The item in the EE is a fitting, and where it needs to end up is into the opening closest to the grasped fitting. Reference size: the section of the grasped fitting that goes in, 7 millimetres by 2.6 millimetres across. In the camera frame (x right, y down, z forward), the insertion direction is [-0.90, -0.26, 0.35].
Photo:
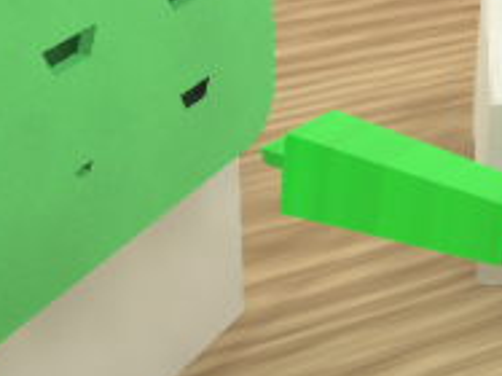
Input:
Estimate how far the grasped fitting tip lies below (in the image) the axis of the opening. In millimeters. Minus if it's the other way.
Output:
+4
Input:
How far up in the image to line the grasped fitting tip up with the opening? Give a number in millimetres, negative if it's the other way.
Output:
+4
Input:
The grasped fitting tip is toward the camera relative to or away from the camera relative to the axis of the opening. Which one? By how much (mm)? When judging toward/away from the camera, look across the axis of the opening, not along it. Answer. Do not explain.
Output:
1 mm toward
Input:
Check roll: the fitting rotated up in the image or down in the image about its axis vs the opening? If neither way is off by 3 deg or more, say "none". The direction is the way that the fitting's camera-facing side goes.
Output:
up
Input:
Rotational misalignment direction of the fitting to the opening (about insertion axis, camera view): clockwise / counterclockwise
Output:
clockwise
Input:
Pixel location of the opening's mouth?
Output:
(195, 94)
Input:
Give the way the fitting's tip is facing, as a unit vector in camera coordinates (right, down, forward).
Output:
[-0.90, -0.26, 0.35]
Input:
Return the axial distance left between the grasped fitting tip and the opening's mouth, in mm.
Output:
15
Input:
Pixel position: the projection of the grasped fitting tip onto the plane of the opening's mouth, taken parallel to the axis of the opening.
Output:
(182, 122)
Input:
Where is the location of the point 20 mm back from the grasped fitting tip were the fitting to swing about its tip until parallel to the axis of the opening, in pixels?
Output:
(398, 188)
